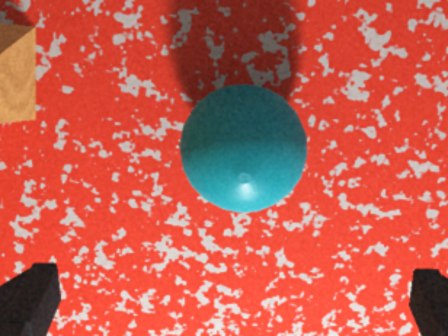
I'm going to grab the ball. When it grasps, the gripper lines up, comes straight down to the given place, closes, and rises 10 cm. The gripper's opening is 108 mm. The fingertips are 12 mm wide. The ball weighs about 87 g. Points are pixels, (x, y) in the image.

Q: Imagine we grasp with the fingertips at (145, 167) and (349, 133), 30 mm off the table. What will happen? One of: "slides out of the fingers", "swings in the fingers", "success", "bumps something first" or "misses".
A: success
